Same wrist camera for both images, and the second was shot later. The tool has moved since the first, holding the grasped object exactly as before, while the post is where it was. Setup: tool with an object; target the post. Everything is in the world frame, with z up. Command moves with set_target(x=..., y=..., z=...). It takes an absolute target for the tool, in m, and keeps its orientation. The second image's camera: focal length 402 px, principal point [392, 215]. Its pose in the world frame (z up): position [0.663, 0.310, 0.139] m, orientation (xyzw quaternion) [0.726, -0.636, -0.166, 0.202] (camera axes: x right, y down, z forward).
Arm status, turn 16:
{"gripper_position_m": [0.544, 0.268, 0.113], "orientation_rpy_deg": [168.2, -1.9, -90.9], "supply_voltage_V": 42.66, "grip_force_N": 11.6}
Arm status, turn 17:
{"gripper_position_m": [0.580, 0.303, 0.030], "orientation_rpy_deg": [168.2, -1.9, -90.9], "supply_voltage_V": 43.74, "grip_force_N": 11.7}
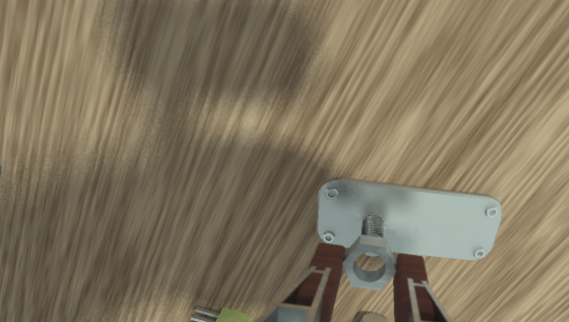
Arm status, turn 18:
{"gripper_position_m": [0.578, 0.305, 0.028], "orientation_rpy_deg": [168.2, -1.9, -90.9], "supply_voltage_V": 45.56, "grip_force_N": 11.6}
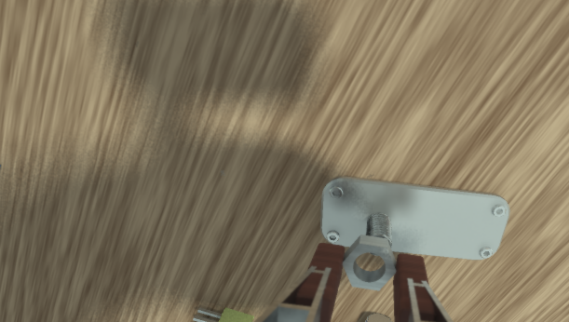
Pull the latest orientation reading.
[168.2, -1.9, -90.9]
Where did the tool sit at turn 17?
[0.580, 0.303, 0.030]
